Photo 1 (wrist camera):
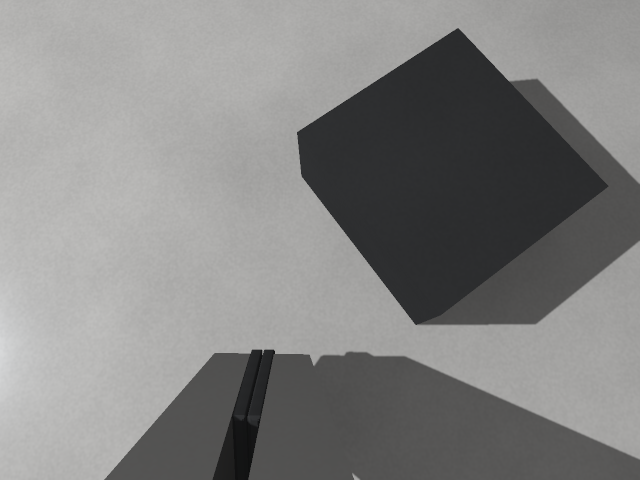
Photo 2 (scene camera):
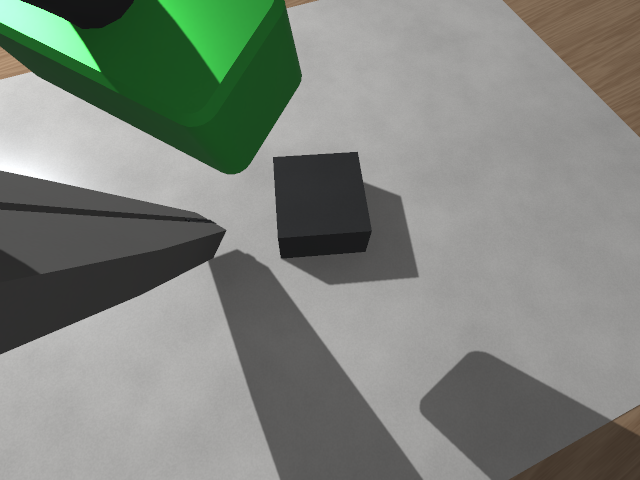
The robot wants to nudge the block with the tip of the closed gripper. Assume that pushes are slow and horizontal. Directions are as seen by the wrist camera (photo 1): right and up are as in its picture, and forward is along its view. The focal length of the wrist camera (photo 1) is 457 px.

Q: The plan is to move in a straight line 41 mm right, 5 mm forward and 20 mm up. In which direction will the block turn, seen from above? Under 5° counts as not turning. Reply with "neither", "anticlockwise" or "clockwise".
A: anticlockwise

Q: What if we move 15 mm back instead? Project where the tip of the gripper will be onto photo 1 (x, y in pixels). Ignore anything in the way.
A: [252, 413]

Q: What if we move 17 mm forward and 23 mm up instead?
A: [274, 250]

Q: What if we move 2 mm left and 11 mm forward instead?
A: [260, 365]

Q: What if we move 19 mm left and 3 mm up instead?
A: [159, 365]

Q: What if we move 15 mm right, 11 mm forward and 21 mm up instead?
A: [346, 264]

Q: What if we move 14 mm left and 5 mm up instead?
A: [183, 353]
